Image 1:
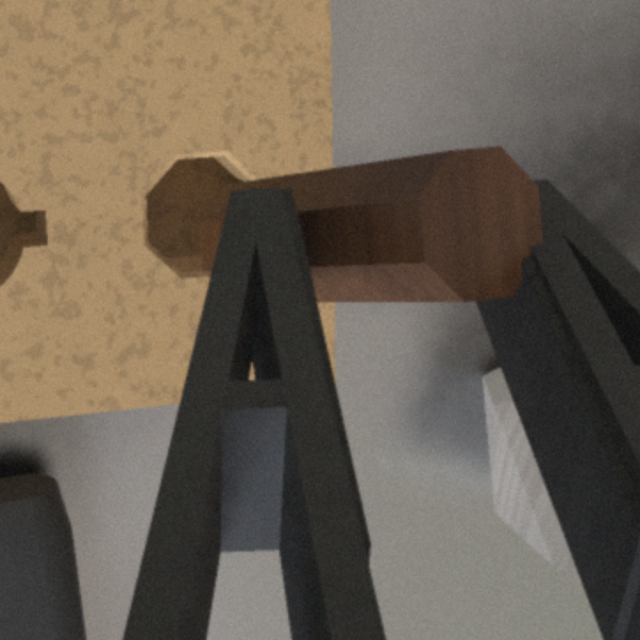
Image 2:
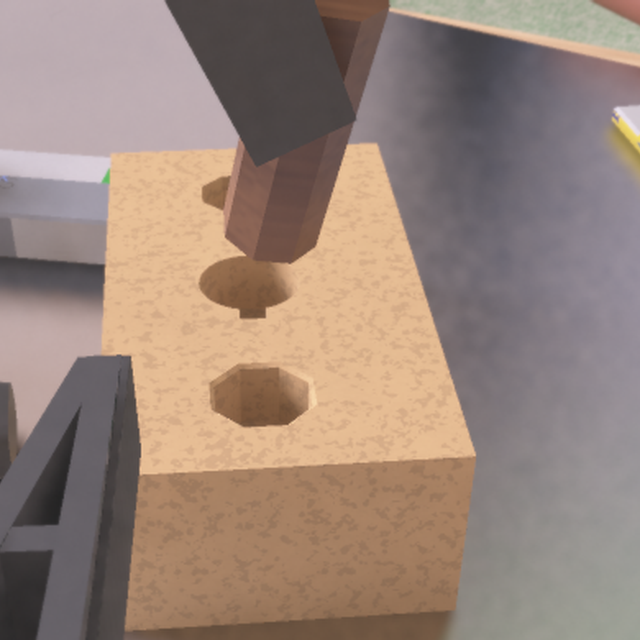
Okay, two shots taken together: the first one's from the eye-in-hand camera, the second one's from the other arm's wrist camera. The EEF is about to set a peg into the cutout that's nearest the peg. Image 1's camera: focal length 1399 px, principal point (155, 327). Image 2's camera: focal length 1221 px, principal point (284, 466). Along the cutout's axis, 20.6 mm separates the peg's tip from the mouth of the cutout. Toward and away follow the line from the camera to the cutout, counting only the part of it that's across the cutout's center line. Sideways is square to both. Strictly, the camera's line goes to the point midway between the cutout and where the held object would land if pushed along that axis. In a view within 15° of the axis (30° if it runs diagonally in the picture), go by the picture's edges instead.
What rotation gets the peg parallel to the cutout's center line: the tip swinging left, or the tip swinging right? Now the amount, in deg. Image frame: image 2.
right, 11 degrees
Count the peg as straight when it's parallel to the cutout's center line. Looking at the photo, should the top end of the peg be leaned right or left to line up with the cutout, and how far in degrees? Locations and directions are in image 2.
Left, 11°
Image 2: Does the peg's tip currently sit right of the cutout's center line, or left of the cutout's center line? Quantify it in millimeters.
right, 0.9 mm
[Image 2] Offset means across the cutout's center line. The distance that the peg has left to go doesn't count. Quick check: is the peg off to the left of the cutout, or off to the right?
It's off to the right.
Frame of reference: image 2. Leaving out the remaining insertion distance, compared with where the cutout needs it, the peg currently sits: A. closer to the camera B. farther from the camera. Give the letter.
B
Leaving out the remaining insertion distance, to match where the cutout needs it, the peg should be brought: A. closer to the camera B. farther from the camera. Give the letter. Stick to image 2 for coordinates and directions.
A
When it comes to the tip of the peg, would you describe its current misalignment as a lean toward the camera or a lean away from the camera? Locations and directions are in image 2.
Away
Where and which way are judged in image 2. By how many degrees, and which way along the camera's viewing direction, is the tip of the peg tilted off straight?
14° away from the camera
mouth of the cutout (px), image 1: (204, 215)
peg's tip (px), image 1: (251, 241)
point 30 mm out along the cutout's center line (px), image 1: (301, 273)
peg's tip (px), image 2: (269, 228)
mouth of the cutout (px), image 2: (262, 393)
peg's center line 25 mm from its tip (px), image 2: (322, 24)
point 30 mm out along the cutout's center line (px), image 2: (259, 151)
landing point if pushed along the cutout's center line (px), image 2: (270, 386)
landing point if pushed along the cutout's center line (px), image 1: (191, 205)
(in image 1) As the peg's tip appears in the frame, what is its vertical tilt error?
Tip tilted down
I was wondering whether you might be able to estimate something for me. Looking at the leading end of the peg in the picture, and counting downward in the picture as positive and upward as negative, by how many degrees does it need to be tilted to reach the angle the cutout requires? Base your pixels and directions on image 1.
-17°
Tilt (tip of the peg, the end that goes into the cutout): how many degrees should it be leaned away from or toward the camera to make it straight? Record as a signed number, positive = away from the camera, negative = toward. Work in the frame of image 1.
7°
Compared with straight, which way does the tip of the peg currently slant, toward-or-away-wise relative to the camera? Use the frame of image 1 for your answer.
Toward the camera
